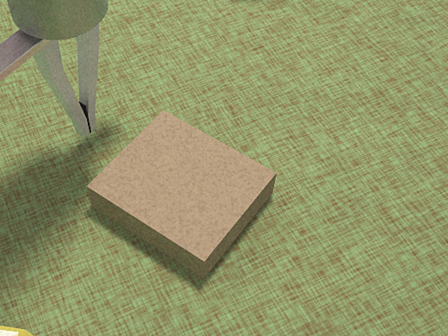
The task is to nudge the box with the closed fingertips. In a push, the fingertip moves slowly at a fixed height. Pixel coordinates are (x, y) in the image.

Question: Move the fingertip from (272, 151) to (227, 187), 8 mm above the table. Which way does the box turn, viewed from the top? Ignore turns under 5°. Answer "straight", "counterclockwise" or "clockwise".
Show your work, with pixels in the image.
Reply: In the image, it goes mostly left.
The center of mass is at (182, 189).
The push's line passes below the center of mass.
Pushing left, below the center of mass, turns it clockwise.
Answer: clockwise
